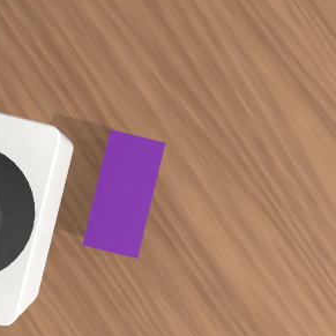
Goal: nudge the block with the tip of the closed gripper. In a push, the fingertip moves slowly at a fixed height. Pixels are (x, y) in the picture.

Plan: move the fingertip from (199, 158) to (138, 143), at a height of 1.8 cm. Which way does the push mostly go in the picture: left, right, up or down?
left

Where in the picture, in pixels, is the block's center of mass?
(124, 194)

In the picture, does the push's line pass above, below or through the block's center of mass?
Above it

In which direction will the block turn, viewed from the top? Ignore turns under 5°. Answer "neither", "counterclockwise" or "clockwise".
counterclockwise
